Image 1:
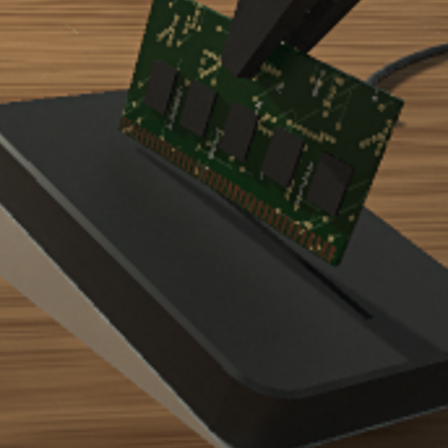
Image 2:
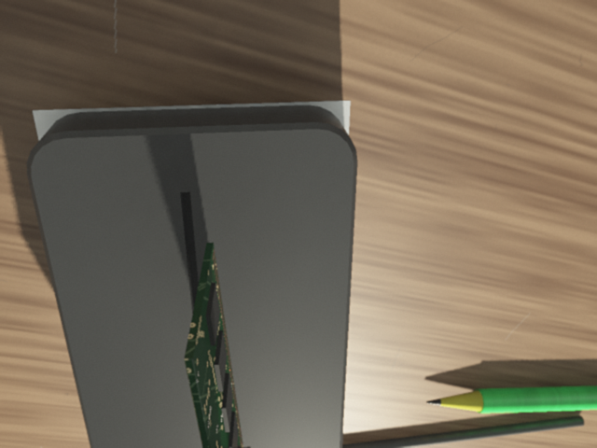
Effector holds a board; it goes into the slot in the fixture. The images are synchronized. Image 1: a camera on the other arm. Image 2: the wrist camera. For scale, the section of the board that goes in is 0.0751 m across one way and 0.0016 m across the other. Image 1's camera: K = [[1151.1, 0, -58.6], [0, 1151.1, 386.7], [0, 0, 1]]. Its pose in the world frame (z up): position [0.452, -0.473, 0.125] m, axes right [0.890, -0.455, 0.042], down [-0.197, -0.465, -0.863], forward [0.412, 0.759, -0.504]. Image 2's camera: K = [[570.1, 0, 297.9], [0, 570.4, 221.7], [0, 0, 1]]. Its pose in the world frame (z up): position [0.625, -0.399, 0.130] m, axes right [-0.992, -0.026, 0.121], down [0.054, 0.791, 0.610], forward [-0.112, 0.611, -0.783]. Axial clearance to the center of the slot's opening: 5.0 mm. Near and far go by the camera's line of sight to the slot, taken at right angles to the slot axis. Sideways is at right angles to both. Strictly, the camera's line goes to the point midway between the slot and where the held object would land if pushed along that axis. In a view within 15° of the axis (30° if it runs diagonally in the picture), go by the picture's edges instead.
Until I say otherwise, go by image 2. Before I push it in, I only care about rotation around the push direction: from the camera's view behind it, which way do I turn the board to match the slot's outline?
Clockwise

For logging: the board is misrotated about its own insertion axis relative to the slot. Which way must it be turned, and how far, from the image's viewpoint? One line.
clockwise 3 degrees

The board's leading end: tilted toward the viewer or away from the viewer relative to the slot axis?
toward

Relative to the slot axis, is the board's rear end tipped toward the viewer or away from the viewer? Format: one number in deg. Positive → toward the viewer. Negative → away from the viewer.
-6

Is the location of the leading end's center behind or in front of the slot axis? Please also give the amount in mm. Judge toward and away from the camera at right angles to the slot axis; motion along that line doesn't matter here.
behind, 7.9 mm

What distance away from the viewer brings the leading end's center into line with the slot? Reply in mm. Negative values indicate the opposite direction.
-7.9

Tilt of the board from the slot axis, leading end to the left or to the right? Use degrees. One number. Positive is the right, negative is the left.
5

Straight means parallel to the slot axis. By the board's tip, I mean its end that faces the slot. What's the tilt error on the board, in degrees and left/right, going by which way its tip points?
5° right
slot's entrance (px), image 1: [259, 225]
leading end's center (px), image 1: [218, 191]
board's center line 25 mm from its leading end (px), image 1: [252, 87]
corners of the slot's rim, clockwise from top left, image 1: [165, 149], [172, 148], [371, 315], [363, 317]
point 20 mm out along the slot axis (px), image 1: [286, 148]
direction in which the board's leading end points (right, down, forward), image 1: [-0.17, 0.83, 0.53]
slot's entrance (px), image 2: [197, 323]
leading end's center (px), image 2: [227, 359]
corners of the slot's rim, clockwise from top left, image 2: [180, 196], [190, 195], [211, 425], [203, 426]
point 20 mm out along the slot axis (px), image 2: [195, 376]
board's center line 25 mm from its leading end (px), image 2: [219, 441]
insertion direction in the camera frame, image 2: [-0.12, -0.46, 0.88]
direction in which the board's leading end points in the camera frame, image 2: [-0.03, -0.54, 0.84]
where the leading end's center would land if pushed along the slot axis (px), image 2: [227, 347]
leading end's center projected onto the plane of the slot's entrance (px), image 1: [212, 210]

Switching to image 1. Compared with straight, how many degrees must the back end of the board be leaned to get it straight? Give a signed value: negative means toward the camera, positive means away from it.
-8°

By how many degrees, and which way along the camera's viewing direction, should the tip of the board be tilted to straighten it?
8° away from the camera
